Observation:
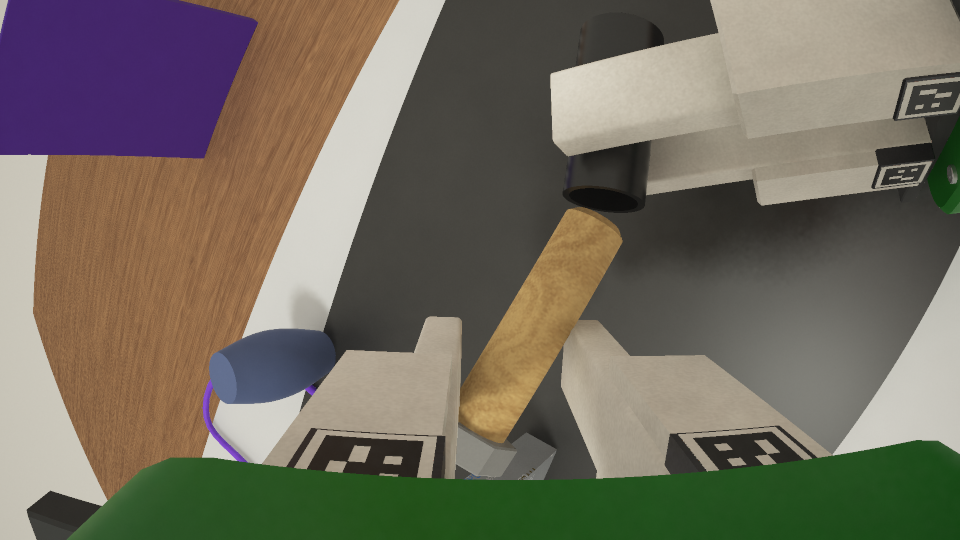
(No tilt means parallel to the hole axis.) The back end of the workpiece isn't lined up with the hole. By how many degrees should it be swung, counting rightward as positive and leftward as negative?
+21°
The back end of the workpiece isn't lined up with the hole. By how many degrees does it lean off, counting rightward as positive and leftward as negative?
-21°
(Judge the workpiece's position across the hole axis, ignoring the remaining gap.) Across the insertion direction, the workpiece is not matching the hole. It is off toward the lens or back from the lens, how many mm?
Back from the lens, 5 mm.
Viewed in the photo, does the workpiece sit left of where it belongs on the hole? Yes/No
Yes
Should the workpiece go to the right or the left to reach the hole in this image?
The right
